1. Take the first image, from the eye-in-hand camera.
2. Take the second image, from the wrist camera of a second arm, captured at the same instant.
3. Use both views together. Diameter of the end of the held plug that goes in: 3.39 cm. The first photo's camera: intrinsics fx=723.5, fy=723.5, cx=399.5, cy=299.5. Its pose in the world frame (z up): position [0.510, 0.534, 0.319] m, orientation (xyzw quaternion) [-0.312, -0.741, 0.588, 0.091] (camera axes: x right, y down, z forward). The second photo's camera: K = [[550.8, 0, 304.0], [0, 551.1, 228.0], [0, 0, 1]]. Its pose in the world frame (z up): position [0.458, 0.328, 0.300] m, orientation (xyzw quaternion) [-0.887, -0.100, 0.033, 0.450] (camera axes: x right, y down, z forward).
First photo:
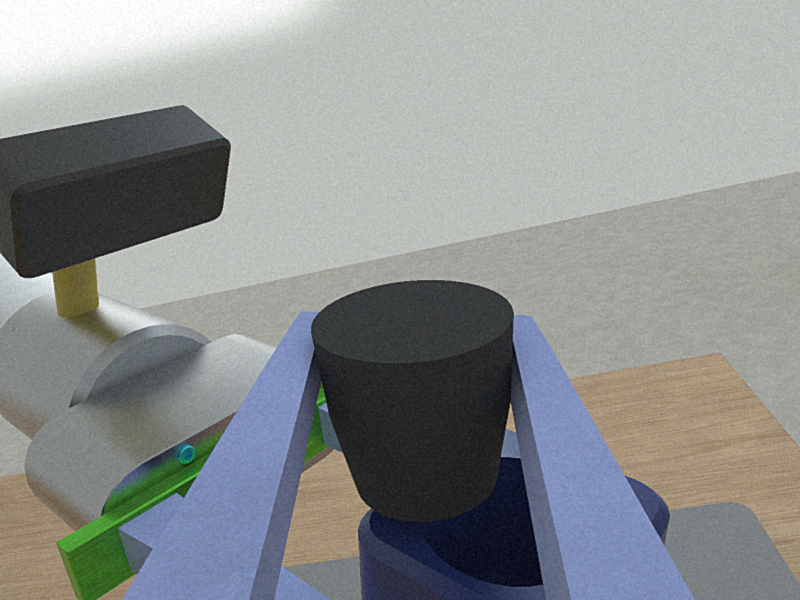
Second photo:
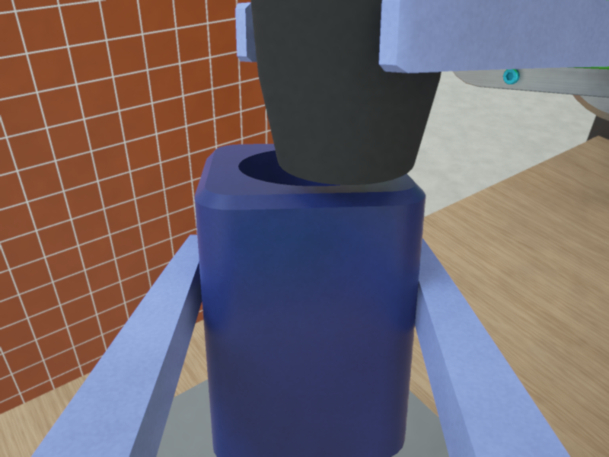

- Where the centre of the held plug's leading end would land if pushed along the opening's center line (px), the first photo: [426, 495]
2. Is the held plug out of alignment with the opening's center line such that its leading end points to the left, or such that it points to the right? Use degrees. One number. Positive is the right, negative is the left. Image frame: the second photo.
0
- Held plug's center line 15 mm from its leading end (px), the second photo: [348, 84]
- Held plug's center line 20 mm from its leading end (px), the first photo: [417, 385]
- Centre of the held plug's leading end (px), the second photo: [345, 158]
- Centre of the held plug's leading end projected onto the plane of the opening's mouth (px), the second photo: [344, 183]
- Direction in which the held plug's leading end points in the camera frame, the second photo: [0.00, 0.89, 0.46]
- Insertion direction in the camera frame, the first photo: [0.02, 0.90, 0.44]
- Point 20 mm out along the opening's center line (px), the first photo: [514, 429]
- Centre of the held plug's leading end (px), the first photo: [426, 475]
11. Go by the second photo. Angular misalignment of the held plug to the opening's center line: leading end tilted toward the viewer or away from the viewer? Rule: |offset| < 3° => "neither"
Away
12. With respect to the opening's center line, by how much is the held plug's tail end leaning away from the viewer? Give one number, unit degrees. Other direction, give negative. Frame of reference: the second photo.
-6
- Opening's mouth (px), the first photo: [508, 514]
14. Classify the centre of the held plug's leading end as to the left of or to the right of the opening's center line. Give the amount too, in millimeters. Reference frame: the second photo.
6.9 mm right
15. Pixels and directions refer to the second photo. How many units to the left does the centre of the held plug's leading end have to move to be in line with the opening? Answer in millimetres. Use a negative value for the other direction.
+6.9
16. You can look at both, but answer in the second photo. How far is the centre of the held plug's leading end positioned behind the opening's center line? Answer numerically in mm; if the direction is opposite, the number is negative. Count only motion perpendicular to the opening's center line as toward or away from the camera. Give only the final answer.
-15.1
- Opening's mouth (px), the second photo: [313, 164]
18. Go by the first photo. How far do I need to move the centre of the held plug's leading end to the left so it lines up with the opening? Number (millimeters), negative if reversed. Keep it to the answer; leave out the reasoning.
-16.2
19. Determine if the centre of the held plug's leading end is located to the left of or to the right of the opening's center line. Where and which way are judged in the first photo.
Left
